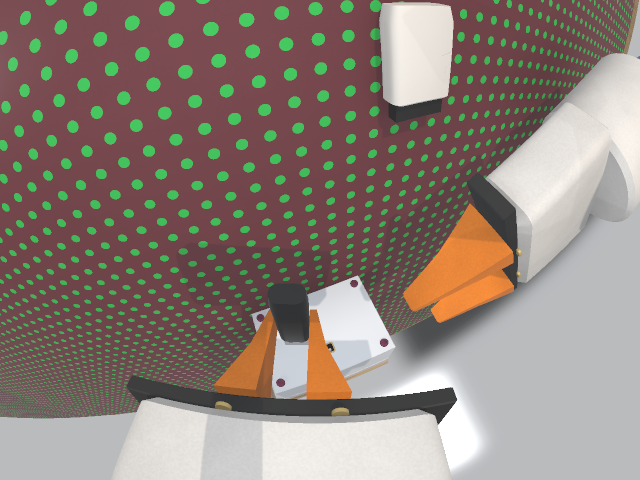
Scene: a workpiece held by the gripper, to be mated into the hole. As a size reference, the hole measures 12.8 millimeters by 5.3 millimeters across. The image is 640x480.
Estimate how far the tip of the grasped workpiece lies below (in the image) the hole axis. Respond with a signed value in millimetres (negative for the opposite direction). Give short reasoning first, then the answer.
Tip at (297, 341), hole at (323, 350)
Gap along the axis ≈ 30.6 mm
Pushed straight in, it lands at (304, 354)
Its miss has a component of 4.0 px down in the image
Scale that way ≈ 1.53 px/mm
Offset = 4.0 / 1.53 = 2.6 mm
Answer: 2.6
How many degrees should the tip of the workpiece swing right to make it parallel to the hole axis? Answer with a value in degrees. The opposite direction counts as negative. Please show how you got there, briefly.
Tip at (297, 341)
50 mm back along its center line: (287, 298)
If it were straight, that would be at (275, 301)
The difference has a component of 12.1 px right
At about 2.75 px/mm, that's 12.1 / 2.75 = 4.4 mm
Its tail end leans asin(4.4 / 50) = 5° that way, so its tip points left
Answer: 5
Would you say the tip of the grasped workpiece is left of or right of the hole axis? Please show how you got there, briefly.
Tip at (297, 341), hole at (323, 350)
Gap along the axis ≈ 30.6 mm
Pushed straight in, it lands at (304, 354)
Its miss has a component of 18.5 px left
Scale that way ≈ 1.62 px/mm
Offset = 18.5 / 1.62 = 11.4 mm
Answer: left
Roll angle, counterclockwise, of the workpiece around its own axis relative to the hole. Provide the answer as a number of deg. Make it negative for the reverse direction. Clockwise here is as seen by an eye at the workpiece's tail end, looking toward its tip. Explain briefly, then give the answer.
Across its tip, its midline runs from (285, 340) to (308, 341)
Matched to the hole, that would run from (285, 344) to (307, 337)
So it's rolled about 20° clockwise
Answer: -20
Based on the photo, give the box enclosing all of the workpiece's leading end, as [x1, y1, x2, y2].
[285, 336, 308, 345]
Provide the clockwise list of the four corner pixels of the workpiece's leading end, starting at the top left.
(285, 336), (308, 337), (308, 345), (285, 344)
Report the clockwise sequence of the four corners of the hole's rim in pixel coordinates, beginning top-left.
(312, 350), (331, 342), (334, 350), (315, 357)
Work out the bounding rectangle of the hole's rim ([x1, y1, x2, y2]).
[312, 342, 334, 357]
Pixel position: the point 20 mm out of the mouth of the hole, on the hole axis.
(320, 341)
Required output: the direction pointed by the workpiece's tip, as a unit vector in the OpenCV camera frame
[0.00, 0.64, 0.77]
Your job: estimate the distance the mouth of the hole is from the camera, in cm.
17.3 cm
